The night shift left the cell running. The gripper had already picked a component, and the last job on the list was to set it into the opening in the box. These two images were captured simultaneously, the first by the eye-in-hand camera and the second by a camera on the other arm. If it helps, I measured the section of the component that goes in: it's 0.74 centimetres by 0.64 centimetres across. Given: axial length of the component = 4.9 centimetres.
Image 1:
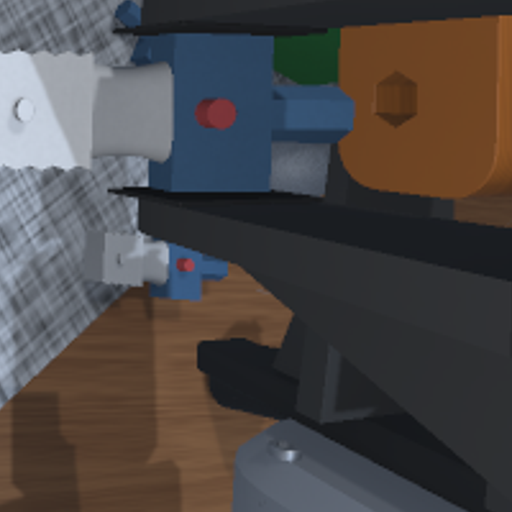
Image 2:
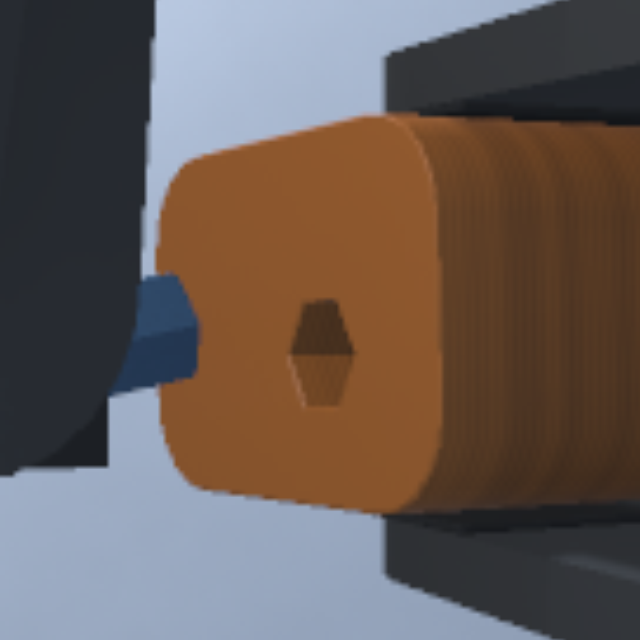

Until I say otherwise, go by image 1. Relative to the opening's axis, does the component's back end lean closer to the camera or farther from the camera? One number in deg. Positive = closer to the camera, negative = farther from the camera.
-11
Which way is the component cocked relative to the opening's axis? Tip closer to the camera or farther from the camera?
closer
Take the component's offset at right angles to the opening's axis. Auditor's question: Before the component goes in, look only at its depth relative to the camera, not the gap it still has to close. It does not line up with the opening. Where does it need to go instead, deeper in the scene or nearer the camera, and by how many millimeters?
Deeper in the scene, 2.0 mm
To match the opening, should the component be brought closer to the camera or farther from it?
Farther
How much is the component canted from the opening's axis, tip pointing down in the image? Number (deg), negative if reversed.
0
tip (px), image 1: (339, 114)
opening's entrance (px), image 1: (394, 99)
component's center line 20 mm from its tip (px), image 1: (196, 112)
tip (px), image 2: (173, 325)
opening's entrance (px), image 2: (319, 354)
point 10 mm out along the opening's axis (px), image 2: (182, 357)
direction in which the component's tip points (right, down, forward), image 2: [0.91, -0.19, 0.38]
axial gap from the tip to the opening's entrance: 1.17 cm
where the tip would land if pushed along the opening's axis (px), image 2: (337, 323)
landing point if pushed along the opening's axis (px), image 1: (406, 115)
